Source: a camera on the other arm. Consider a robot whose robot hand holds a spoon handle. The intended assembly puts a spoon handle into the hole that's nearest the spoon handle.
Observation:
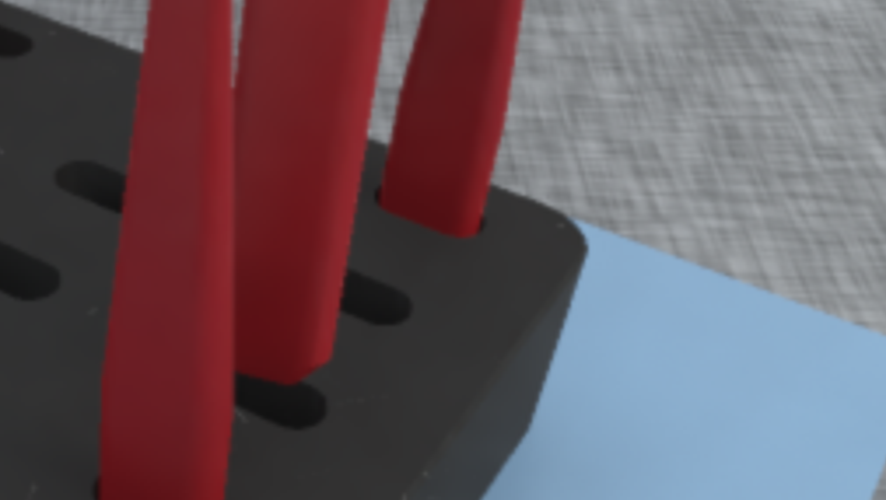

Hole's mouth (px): (264, 390)
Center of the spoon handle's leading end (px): (265, 369)
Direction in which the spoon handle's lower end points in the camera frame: [-0.06, 0.85, 0.53]
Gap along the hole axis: 5.7 mm
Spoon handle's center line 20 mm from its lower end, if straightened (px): (281, 247)
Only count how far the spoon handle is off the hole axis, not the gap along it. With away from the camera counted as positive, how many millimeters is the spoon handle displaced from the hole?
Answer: -2.0 mm
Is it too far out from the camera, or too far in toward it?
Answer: Too far in toward the camera, 2.0 mm.
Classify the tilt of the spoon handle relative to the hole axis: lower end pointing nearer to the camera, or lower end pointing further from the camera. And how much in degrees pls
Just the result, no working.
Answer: 12° nearer
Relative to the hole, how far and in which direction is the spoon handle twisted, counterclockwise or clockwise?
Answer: It's twisted 12° counterclockwise.
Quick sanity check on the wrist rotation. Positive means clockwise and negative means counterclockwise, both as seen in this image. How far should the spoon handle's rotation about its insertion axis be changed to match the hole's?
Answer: 12°
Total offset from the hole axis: 2.0 mm
